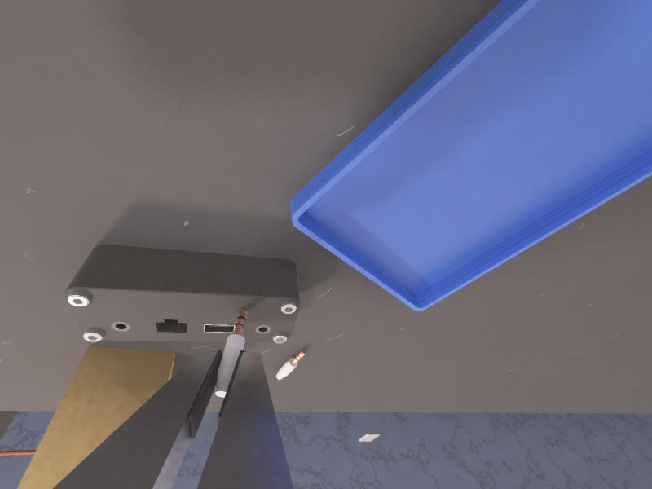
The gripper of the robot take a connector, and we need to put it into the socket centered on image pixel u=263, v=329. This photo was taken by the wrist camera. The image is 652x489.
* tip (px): [243, 310]
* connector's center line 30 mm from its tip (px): [225, 379]
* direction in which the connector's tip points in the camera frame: [0.01, -0.62, 0.78]
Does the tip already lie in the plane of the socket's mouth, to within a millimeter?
yes
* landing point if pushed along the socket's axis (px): [244, 310]
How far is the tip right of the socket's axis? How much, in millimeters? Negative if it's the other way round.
-8.9
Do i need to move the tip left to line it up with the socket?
no
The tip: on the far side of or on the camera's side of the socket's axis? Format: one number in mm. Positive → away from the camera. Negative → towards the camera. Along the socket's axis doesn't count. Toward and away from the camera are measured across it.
-15.0
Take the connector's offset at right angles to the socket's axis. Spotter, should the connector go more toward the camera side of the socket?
No
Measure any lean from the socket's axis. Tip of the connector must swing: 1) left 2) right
1
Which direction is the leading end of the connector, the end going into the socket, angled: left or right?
right
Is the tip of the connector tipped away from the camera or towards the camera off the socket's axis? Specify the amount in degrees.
0 degrees
